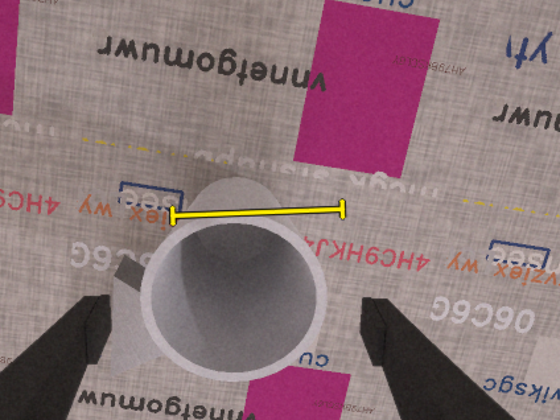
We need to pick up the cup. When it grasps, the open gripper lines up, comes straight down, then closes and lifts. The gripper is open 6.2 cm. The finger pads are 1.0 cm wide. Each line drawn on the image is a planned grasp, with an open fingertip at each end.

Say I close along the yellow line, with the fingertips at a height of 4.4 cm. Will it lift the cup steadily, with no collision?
No.
